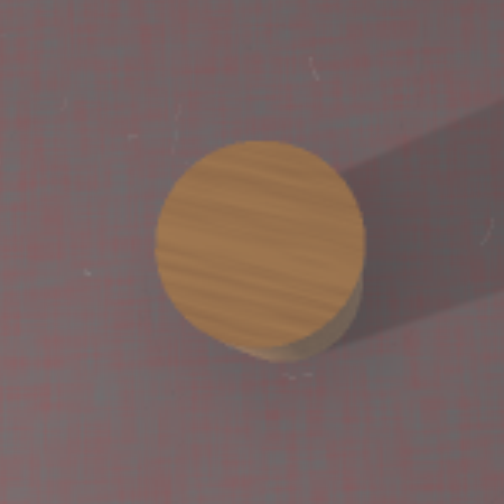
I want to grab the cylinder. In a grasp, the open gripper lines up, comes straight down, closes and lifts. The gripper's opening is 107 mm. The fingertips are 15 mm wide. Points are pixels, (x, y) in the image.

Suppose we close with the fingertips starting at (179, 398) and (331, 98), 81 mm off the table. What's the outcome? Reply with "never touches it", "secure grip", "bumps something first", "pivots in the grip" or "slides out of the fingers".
secure grip
